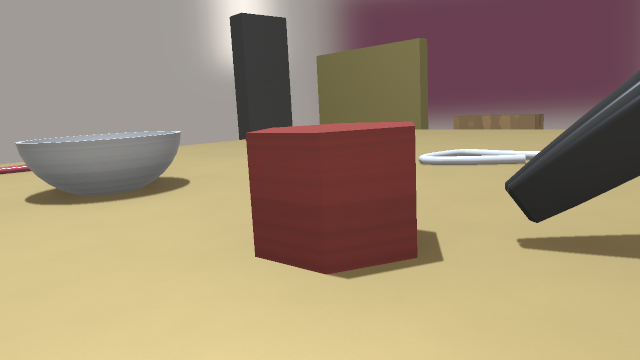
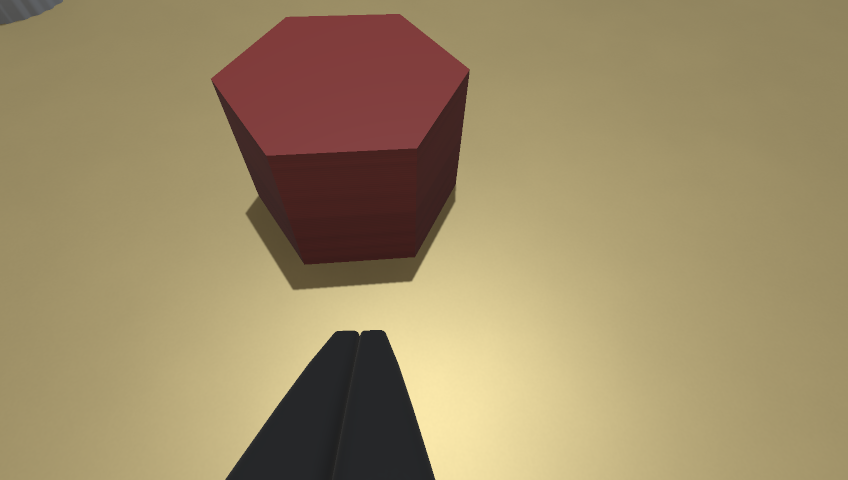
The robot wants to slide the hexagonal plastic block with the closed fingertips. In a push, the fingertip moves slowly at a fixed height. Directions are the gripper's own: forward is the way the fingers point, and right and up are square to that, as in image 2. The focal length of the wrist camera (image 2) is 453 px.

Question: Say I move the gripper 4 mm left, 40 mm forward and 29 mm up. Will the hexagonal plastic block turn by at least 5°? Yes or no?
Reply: No
